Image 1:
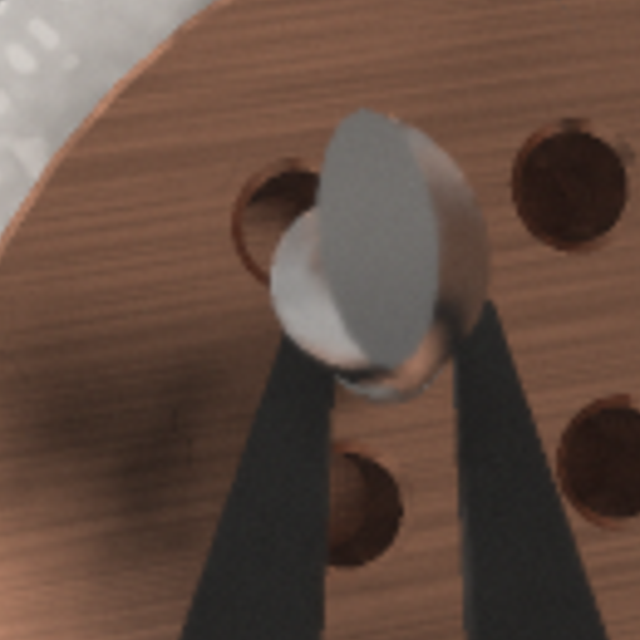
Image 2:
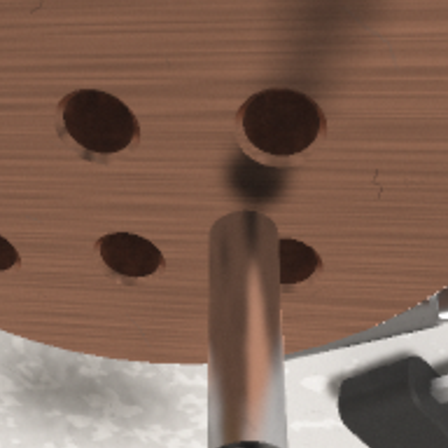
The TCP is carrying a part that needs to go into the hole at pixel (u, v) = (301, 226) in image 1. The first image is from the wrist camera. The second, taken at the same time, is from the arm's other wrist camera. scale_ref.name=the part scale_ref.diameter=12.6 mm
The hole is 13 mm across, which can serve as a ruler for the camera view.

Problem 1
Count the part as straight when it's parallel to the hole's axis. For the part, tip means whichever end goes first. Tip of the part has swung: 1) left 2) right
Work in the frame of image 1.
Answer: 2
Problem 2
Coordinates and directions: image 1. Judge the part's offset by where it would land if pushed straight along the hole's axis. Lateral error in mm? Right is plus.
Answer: 8.7 mm
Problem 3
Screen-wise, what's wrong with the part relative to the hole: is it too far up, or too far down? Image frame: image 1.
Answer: It's too far down on the screen.
